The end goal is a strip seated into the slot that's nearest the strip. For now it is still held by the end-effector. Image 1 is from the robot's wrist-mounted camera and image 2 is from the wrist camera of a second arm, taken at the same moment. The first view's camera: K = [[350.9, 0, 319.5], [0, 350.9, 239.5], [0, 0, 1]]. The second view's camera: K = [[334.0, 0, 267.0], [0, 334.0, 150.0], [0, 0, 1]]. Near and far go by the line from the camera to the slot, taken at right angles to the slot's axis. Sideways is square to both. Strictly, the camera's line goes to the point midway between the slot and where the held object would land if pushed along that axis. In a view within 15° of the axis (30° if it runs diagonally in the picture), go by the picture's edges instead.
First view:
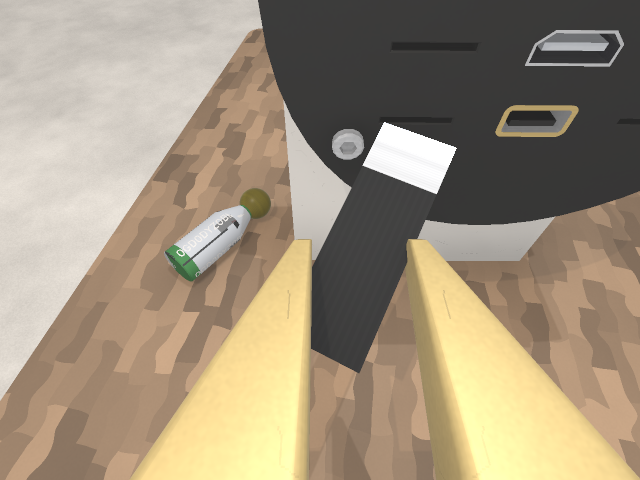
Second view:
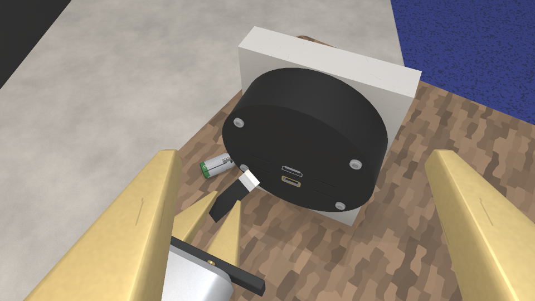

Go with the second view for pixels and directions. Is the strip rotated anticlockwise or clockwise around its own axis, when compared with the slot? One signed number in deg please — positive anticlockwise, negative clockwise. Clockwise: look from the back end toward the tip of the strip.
0.5

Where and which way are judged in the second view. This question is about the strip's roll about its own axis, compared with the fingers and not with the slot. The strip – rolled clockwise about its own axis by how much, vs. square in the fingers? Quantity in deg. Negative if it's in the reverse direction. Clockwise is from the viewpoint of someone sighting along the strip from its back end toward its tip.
-5.4

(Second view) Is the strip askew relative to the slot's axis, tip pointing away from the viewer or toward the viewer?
toward

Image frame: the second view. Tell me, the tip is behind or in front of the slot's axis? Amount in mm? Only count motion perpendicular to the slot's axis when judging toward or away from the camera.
in front, 1.8 mm

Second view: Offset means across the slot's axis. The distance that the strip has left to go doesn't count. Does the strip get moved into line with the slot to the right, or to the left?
right

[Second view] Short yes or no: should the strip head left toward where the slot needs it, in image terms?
No
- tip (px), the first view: (419, 135)
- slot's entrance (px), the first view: (416, 120)
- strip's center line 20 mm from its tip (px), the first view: (376, 227)
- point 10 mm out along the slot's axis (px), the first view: (425, 151)
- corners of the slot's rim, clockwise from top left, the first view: (380, 117), (453, 118), (451, 123), (379, 123)
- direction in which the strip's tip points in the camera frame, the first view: [0.44, -0.87, 0.22]
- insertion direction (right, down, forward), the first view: [0.00, -0.79, 0.61]
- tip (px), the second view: (254, 175)
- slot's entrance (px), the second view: (260, 169)
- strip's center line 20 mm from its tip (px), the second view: (233, 194)
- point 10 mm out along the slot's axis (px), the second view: (254, 180)
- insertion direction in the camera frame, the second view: [0.42, -0.74, 0.53]
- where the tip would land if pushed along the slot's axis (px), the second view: (258, 167)
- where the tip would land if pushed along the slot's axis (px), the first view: (412, 110)
